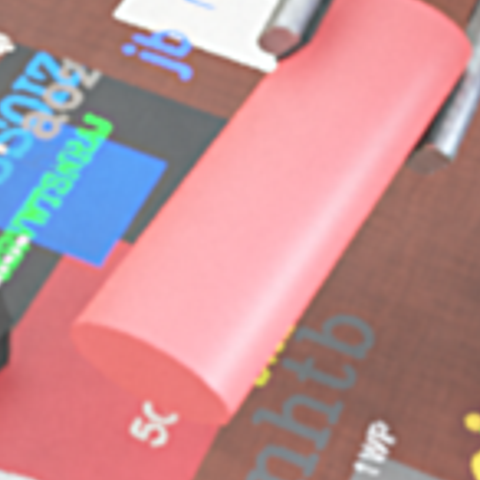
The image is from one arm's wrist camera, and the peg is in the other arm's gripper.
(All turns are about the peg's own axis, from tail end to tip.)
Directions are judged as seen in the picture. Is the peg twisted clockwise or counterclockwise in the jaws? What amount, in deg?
counterclockwise, 31°

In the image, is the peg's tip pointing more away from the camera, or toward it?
toward
